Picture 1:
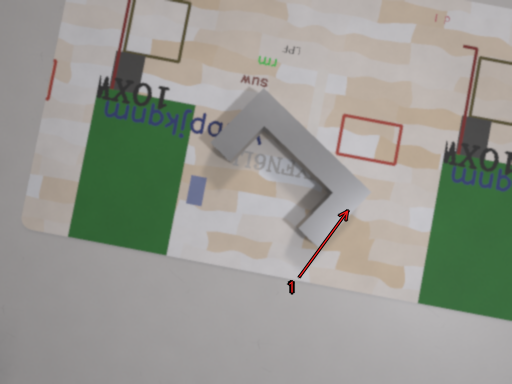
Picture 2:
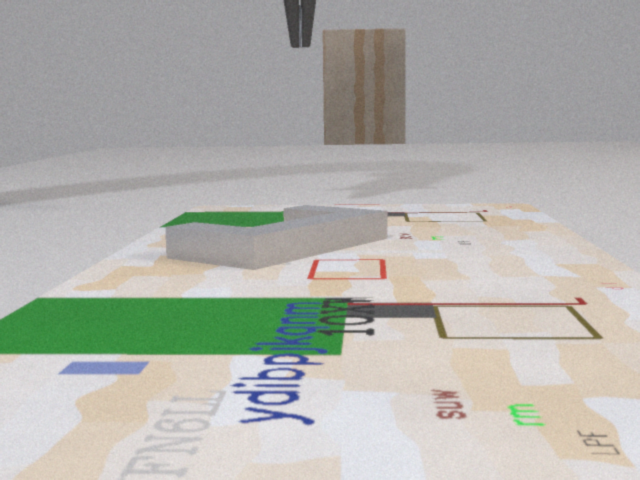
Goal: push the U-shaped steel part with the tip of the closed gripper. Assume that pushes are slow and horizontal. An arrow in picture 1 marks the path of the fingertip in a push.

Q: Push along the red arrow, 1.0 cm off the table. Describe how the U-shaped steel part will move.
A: It slides, and turns counterclockwise by about 25° (seen from above).
